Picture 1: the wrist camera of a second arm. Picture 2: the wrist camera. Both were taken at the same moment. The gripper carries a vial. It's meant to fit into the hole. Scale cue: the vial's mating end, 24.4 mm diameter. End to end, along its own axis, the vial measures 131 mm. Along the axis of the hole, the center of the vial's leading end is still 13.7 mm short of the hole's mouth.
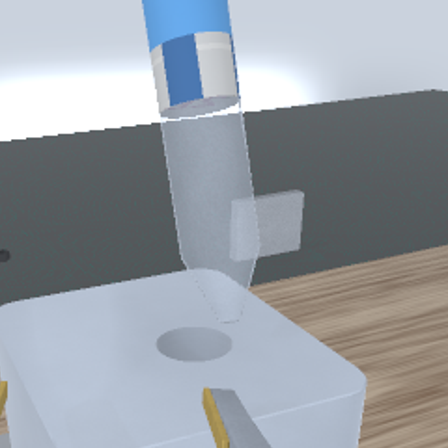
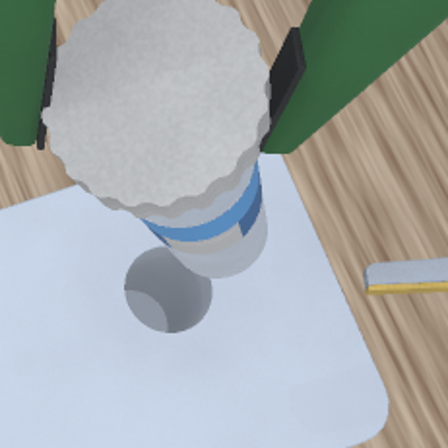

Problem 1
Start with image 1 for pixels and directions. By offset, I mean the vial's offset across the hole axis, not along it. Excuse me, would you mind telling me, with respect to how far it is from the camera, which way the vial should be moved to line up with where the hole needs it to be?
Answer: Farther from the camera
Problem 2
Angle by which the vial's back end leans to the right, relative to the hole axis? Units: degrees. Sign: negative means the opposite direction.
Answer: -9
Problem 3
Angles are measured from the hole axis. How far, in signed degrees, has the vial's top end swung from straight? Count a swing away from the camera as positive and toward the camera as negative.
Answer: +20°
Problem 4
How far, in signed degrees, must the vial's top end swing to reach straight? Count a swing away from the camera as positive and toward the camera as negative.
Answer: -20°
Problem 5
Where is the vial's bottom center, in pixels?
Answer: (230, 321)
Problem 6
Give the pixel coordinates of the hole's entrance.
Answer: (194, 343)
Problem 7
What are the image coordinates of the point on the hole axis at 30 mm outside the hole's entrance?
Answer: (194, 259)
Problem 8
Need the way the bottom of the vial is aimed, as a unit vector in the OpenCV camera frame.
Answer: [0.16, 0.98, 0.15]
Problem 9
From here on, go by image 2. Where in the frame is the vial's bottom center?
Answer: (224, 243)
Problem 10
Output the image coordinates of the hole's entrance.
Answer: (168, 289)
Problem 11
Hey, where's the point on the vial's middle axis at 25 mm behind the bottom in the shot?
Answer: (216, 228)
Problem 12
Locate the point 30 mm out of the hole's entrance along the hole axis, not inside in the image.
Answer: (194, 262)
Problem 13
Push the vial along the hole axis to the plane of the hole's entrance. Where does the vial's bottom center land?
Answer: (210, 256)
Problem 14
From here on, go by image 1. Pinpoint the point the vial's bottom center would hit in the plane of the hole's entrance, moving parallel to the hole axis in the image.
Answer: (229, 360)
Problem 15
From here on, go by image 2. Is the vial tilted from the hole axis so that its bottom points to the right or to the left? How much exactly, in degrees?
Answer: Right, 21°
